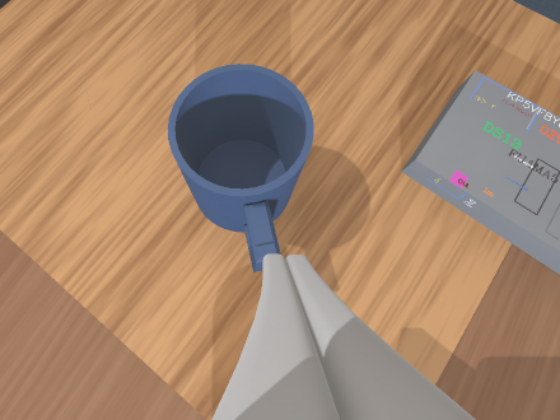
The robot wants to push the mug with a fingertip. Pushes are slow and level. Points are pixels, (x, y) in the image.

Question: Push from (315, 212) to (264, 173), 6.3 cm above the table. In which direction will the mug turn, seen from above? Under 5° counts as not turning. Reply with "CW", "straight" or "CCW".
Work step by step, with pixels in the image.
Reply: In the image, it goes mostly left.
The center of mass is at (243, 173). Projected to the push's height, it's at (243, 157).
The push's line passes through the center of mass.
Pushing left, through the center of mass, slides it with almost no turn.
Answer: straight
